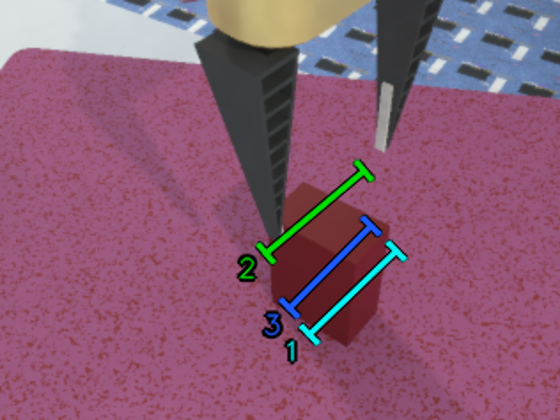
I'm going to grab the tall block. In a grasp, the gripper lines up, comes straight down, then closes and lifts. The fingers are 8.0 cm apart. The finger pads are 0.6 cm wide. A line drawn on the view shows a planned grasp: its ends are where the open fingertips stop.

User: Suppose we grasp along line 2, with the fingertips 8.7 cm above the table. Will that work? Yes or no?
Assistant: No
